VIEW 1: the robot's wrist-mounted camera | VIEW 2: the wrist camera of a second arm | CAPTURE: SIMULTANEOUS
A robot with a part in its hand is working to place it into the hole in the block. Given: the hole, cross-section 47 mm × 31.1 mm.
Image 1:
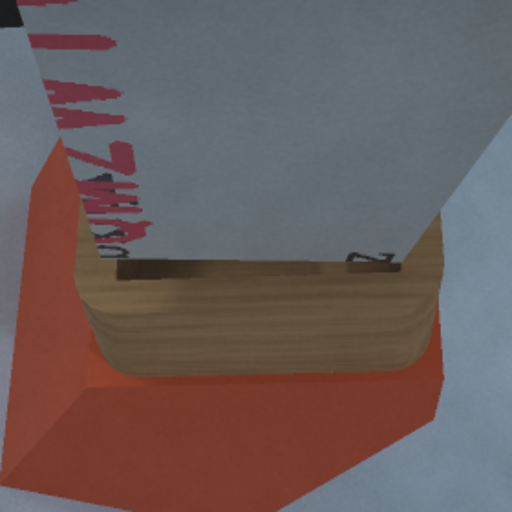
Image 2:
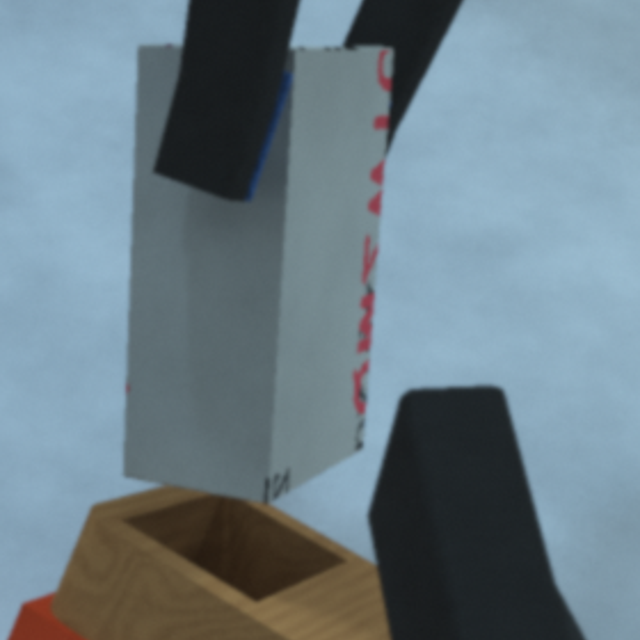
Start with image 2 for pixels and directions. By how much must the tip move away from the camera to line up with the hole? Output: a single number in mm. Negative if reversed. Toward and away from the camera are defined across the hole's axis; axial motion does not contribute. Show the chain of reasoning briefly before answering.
Image 2: tip at (247, 463), hole at (239, 541)
Image 1: tip at (252, 164), hole at (257, 198)
Let g be the gap along the axis, d the offset away from image 2's camera, and s the offset to the right in image 2
s ≈ -4.9 mm
In image 2 it looks 14.6 mm out along the axis: 0.95 g + 0.33 d = 14.6
In image 1 it looks -0.4 mm across the axis (right is positive): -0.97 d - 0.25 s = -0.4
Solving: g = 14.8 mm, d = 1.7 mm
Answer: -1.7
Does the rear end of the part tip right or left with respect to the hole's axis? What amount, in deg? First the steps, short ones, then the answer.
Tip at (247, 463)
50 mm back along its center line: (261, 209)
If it were straight, that would be at (351, 230)
The difference has a component of 90.9 px left
At about 5.32 px/mm, that's 90.9 / 5.32 = 17.1 mm
Its rear end leans asin(17.1 / 50) = 20° that way, so its tip points right
Answer: left, 20°
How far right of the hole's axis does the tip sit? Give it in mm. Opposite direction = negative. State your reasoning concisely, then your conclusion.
Tip at (247, 463), hole at (239, 541)
Gap along the axis ≈ 14.9 mm
Pushed straight in, it lands at (218, 528)
Its miss has a component of 24.7 px left
Scale that way ≈ 5.04 px/mm
Offset = 24.7 / 5.04 = 4.9 mm
Answer: -4.9
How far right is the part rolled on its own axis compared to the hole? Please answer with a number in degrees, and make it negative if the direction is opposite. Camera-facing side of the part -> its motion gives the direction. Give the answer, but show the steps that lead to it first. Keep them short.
Across its tip, its midline runs from (181, 452) to (316, 476)
Matched to the hole, that would run from (181, 451) to (316, 476)
So it's rolled about 0°
Answer: 0
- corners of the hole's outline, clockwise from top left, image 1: (125, 131), (392, 120), (401, 271), (115, 280)
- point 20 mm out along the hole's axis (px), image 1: (250, 113)
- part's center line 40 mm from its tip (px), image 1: (272, 31)
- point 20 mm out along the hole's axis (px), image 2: (279, 453)
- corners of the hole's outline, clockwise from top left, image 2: (120, 520), (224, 489), (348, 561), (256, 602)
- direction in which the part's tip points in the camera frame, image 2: [-0.02, 0.97, 0.25]
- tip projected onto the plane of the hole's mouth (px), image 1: (257, 224)
